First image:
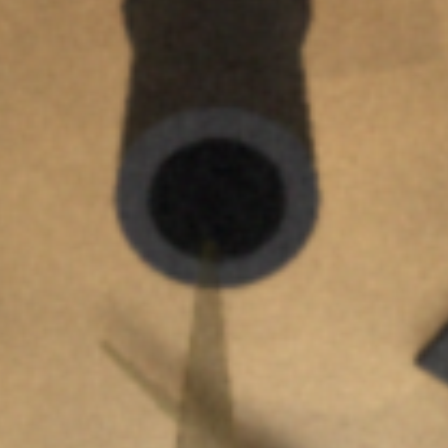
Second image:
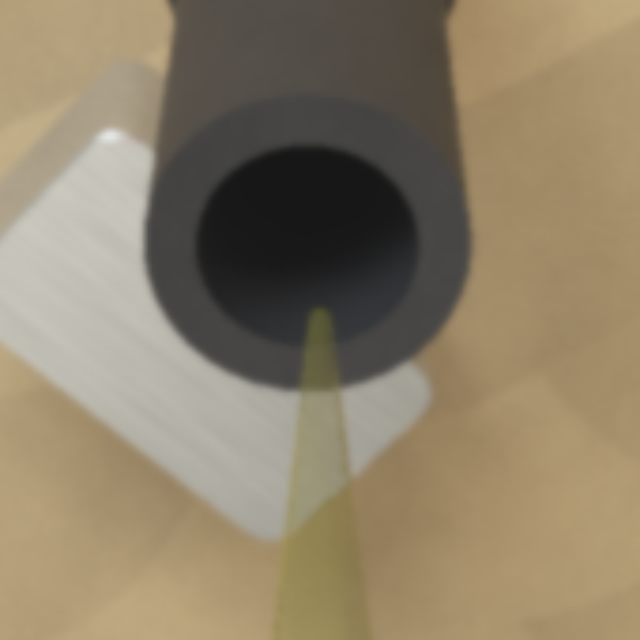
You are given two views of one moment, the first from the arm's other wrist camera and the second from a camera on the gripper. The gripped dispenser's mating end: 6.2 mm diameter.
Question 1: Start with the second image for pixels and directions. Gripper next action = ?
It's lined up and straight, so slide it straight in.
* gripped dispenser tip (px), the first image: (209, 245)
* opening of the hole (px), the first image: (217, 201)
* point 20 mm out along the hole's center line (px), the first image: (217, 304)
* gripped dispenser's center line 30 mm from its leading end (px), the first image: (206, 431)
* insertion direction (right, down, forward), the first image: [0.00, -0.48, 0.88]
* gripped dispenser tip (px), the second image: (320, 318)
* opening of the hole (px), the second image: (307, 247)
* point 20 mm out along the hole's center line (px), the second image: (305, 404)
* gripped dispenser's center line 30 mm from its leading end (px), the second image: (321, 602)
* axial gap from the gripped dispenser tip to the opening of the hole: 10 mm
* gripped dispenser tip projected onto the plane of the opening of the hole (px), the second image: (320, 247)
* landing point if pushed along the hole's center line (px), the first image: (209, 198)
